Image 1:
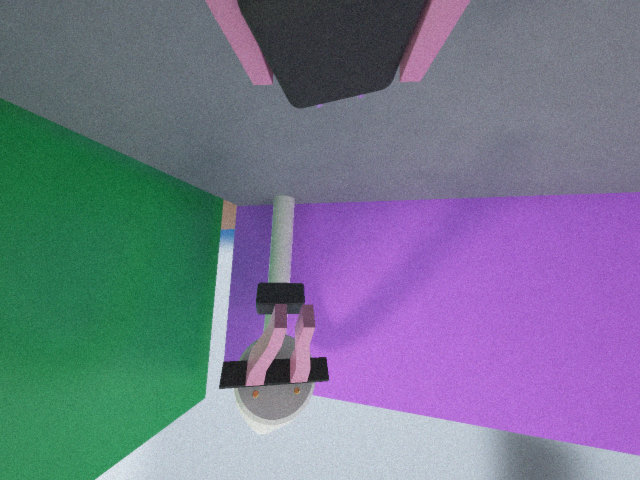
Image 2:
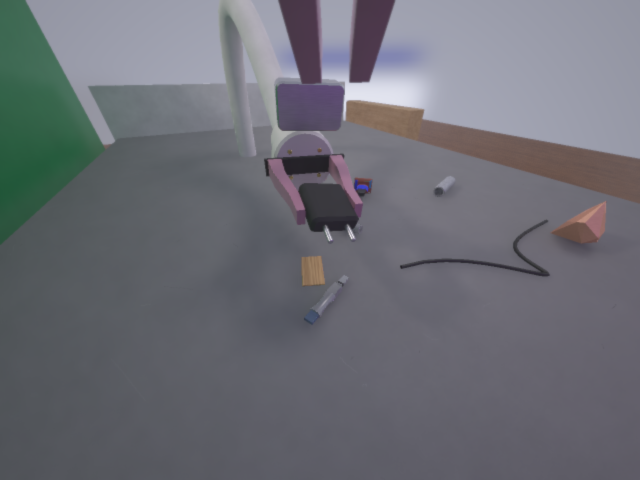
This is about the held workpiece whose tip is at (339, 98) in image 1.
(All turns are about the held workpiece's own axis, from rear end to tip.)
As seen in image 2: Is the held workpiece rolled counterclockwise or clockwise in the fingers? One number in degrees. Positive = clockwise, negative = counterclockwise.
10.2
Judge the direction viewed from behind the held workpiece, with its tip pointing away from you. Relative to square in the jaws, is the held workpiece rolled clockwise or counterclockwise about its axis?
counterclockwise
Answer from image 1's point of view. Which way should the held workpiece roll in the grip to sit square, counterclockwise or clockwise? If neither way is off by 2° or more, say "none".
clockwise
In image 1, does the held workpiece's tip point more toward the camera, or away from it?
away
